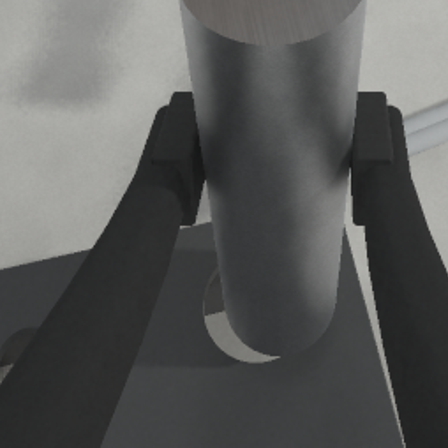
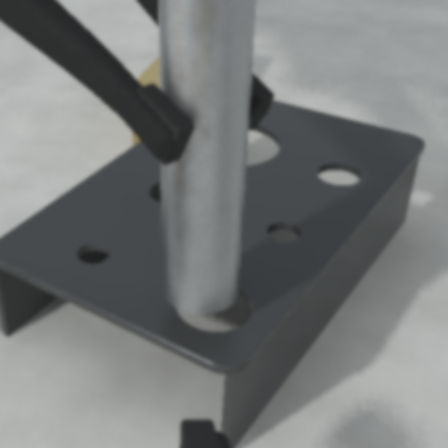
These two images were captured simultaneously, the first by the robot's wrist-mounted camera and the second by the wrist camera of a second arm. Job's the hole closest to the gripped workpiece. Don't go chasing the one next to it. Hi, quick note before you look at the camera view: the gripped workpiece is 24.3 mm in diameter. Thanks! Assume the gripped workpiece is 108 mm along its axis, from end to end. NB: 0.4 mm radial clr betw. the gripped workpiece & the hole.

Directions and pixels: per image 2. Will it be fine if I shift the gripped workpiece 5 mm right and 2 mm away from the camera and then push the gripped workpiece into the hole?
Yes. It's already straight, so go ahead.
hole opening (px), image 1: (258, 300)
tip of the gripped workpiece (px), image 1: (280, 294)
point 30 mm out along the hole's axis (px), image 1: (254, 241)
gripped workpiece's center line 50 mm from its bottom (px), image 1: (278, 184)
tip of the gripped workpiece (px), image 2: (200, 289)
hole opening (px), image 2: (214, 305)
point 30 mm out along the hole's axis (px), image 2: (218, 230)
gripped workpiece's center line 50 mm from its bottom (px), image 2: (203, 151)
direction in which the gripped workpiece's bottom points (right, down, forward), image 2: [0.06, 0.83, 0.55]
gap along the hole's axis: 8 mm
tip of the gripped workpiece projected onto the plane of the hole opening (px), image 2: (199, 309)
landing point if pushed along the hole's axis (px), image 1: (280, 309)
